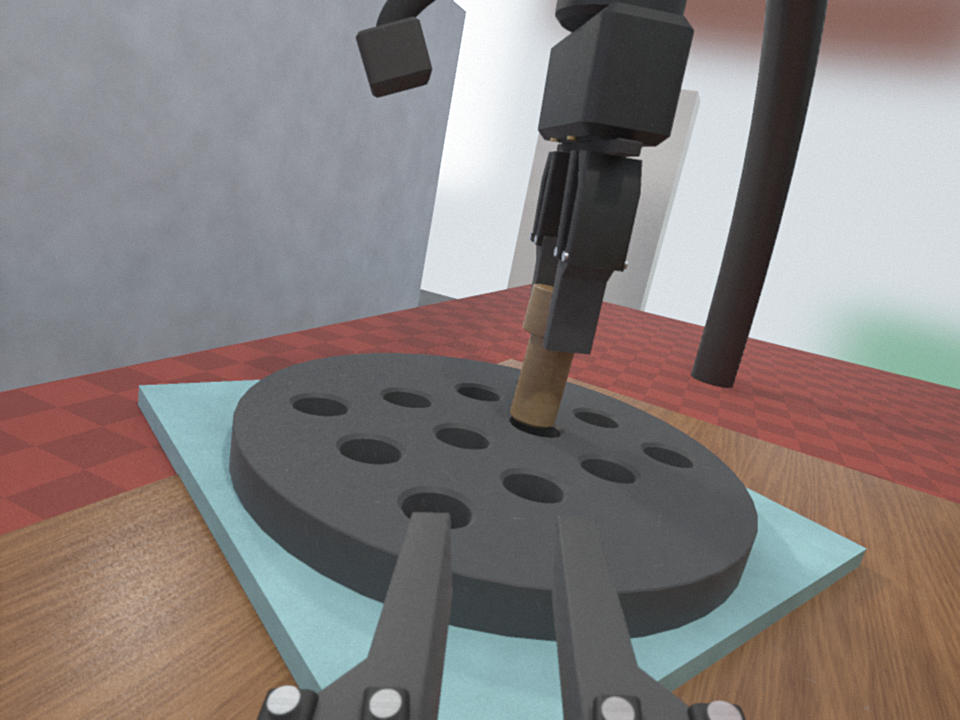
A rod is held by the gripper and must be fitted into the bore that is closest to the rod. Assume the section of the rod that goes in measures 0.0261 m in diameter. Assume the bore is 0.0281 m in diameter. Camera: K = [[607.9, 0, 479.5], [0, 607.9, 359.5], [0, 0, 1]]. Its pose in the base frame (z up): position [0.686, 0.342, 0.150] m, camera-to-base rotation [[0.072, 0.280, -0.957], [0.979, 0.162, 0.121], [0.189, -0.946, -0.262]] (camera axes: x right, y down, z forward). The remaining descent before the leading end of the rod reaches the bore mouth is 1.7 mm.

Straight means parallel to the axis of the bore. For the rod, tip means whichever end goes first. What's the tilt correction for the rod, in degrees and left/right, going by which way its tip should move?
2° right
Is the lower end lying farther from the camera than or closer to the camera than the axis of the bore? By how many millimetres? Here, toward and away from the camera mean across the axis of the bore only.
farther, 1.9 mm
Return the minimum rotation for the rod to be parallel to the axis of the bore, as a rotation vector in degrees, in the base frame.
[3, 2, 0]
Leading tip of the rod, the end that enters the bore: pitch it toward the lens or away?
Away
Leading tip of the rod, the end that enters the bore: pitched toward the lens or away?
Toward the lens
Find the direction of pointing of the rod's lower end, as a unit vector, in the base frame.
[0.03, -0.05, -1.00]
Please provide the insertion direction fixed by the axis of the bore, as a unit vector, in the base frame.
[0.00, 0.00, -1.00]
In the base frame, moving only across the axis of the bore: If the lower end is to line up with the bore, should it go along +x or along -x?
+x
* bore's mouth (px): (536, 425)
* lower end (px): (531, 420)
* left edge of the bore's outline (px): (512, 419)
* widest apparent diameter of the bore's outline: 50 px
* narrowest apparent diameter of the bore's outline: 17 px
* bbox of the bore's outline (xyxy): [512, 415, 561, 436]
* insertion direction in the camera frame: [-0.19, 0.95, 0.26]
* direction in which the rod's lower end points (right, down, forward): [-0.23, 0.95, 0.22]
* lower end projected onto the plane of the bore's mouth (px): (530, 423)
